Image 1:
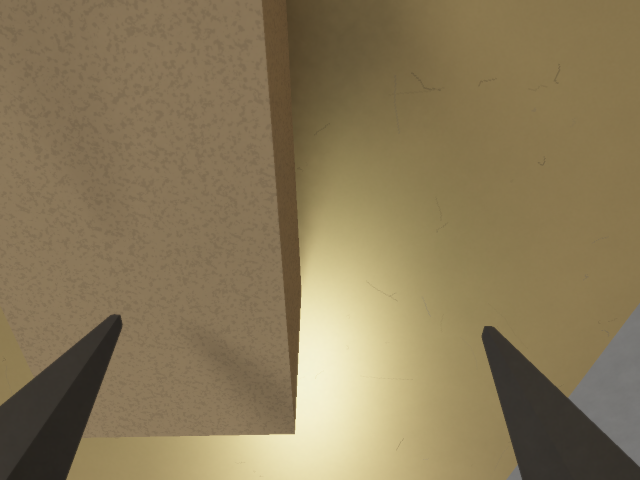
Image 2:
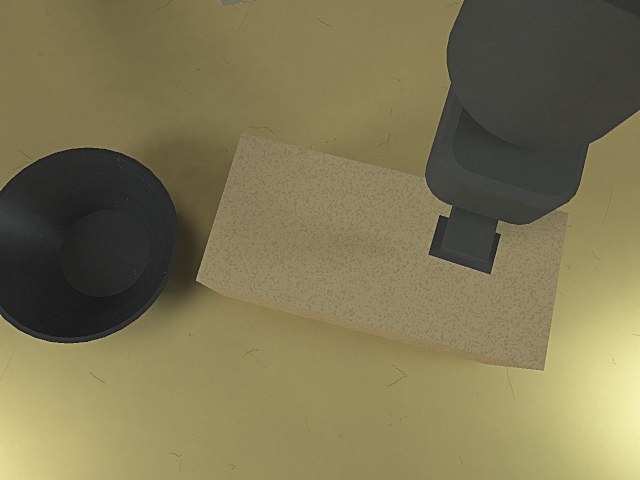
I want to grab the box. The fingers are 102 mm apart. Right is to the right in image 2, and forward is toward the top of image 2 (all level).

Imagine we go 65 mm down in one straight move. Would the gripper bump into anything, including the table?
Yes.
